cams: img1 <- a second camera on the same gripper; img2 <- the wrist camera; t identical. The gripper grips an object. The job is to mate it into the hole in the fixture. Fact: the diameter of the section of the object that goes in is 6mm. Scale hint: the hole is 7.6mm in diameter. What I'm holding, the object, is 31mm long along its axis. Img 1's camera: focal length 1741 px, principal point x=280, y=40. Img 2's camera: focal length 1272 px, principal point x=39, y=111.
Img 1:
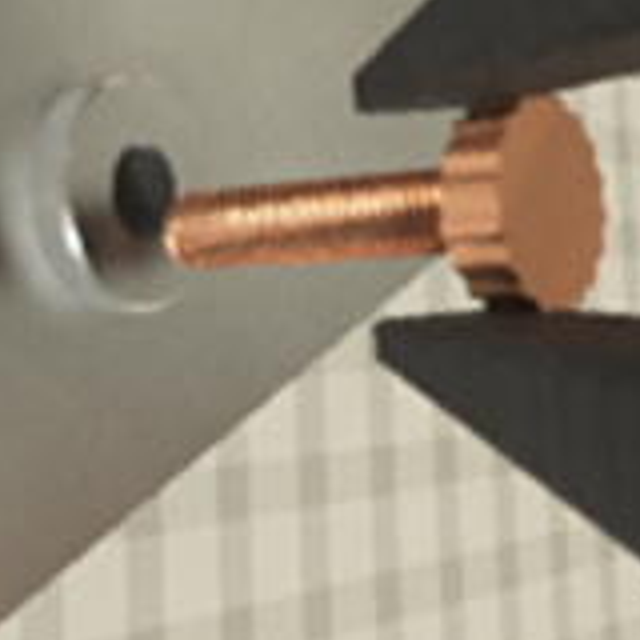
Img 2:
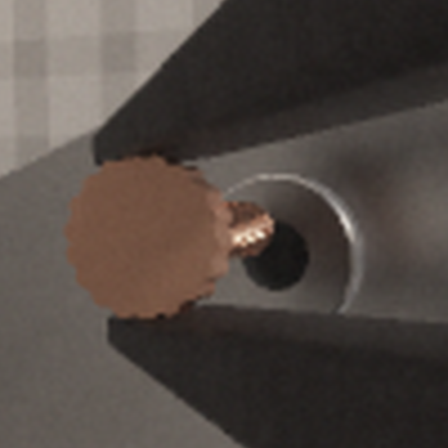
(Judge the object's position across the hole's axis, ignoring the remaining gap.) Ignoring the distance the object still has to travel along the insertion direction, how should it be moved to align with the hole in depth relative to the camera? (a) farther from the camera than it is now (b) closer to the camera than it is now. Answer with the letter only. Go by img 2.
b

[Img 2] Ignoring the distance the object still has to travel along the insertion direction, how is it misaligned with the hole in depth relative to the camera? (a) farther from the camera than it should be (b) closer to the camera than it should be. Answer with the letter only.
a

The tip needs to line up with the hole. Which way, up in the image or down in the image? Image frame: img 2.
down

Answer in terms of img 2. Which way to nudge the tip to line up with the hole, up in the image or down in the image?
down
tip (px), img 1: x=189, y=230
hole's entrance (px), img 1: x=144, y=191
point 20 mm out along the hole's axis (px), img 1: x=368, y=169
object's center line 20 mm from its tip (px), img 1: x=411, y=213
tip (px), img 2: x=246, y=228
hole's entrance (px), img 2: x=274, y=256
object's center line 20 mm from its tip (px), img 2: x=183, y=233
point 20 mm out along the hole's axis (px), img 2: x=208, y=265
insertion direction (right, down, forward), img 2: [0.48, 0.05, 0.88]
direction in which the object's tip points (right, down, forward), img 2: [0.44, 0.06, 0.89]
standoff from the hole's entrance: 2.4 mm
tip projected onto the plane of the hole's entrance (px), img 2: x=253, y=228
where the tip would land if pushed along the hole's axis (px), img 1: x=165, y=232

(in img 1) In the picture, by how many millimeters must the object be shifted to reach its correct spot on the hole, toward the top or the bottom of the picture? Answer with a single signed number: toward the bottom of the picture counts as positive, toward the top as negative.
-3.2 mm

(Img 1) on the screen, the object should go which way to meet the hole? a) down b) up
b
